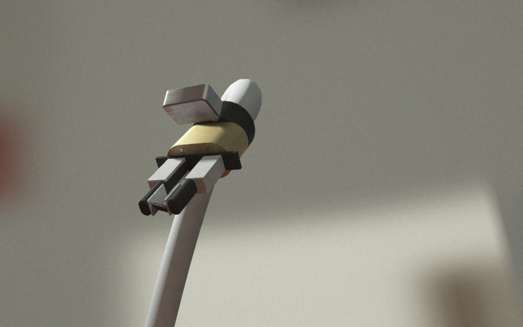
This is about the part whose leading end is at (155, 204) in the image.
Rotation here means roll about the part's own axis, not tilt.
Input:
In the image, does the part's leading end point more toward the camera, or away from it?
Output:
Toward
